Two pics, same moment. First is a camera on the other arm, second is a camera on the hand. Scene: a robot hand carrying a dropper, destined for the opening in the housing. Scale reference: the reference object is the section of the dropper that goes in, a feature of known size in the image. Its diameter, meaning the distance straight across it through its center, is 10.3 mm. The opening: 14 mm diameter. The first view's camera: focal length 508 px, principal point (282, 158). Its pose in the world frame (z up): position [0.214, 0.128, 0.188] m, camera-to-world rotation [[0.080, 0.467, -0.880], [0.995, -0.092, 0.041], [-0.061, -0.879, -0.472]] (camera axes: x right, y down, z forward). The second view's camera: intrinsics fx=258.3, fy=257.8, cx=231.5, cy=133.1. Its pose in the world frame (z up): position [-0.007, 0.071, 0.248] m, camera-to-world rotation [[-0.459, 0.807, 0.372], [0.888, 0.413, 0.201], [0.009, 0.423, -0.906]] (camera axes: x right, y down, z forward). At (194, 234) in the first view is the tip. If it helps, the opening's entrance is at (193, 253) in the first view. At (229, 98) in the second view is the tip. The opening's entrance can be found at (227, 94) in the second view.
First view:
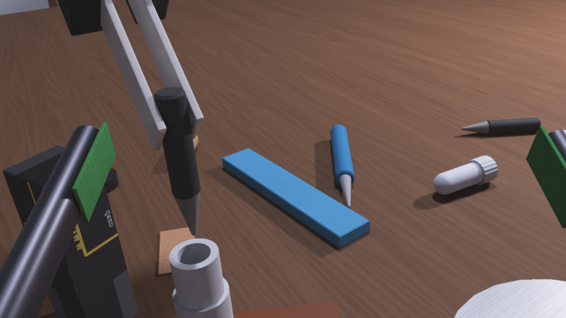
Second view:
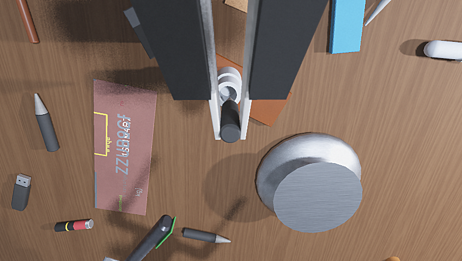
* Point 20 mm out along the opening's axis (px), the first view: (186, 213)
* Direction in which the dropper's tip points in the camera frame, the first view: [0.06, 0.88, 0.47]
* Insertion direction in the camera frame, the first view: [0.06, 0.88, 0.47]
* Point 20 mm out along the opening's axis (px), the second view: (227, 103)
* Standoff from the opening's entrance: 9.3 mm
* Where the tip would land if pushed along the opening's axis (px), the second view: (229, 94)
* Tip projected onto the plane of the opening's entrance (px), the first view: (197, 252)
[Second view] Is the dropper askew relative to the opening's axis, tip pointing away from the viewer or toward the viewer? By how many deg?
0°
